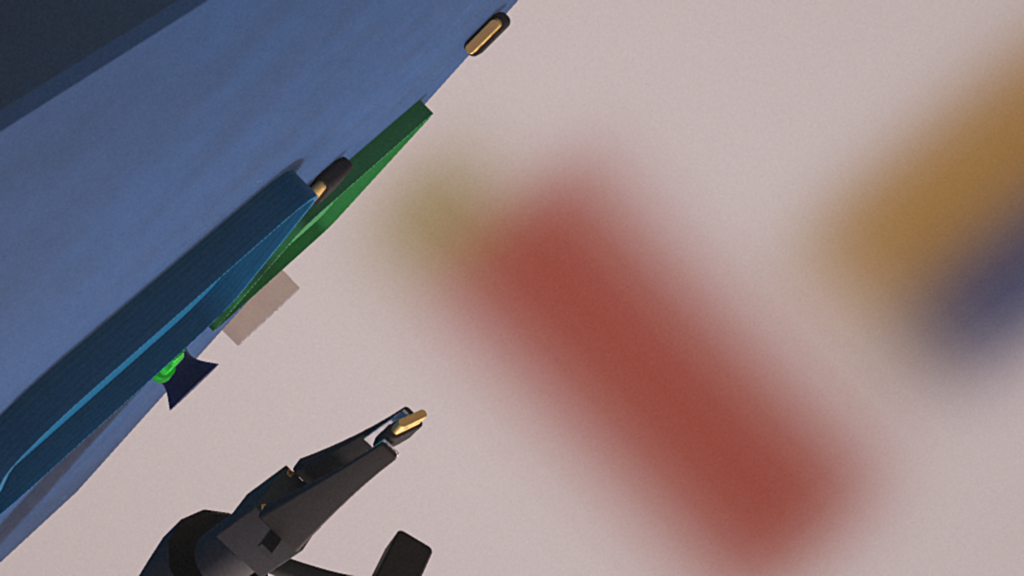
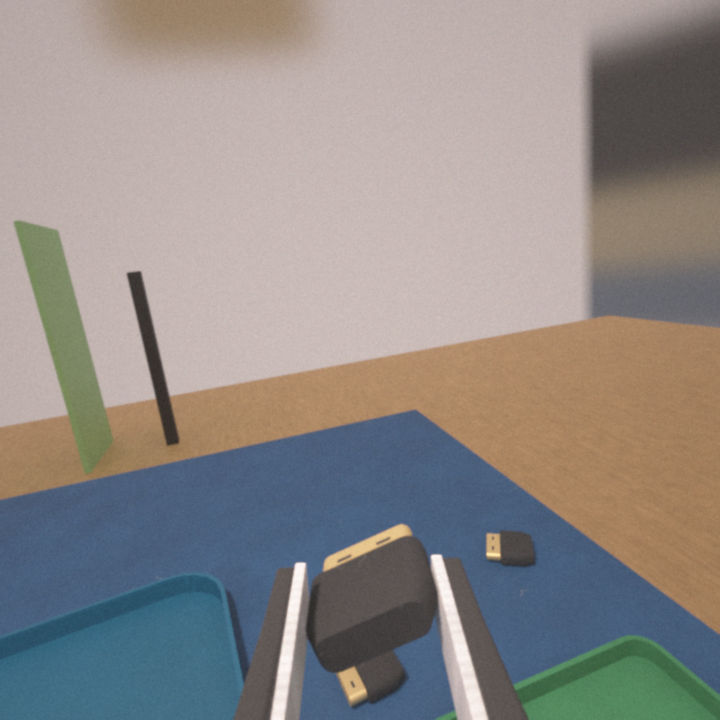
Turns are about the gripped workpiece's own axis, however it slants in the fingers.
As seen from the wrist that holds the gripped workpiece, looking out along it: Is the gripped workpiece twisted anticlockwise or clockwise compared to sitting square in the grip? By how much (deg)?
22° anticlockwise
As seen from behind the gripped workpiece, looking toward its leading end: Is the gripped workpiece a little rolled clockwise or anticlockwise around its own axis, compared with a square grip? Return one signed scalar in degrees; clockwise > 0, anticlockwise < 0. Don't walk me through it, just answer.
-22
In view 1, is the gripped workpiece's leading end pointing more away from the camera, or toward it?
Toward
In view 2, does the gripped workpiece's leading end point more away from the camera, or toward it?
Away
